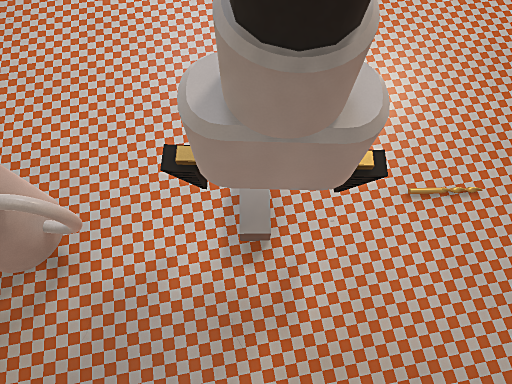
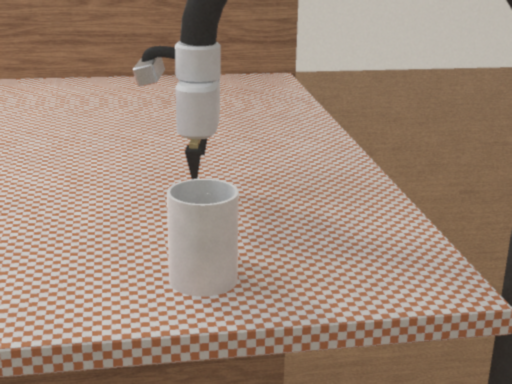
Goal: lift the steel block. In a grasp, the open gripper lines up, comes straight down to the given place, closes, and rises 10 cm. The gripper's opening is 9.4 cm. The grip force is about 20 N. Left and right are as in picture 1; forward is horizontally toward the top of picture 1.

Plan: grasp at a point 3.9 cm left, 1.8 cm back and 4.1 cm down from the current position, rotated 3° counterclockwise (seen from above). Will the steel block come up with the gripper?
Yes.
